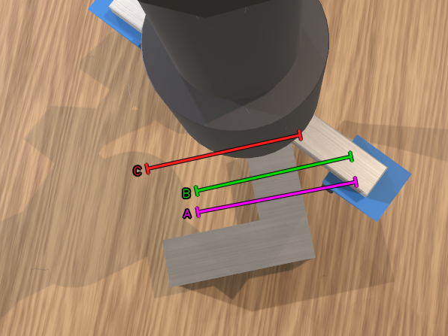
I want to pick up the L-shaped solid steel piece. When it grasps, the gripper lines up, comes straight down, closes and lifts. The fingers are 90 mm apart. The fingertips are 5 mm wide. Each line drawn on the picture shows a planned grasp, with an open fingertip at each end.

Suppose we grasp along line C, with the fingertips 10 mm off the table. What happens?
A finger catches its edge, and pushes it aside.
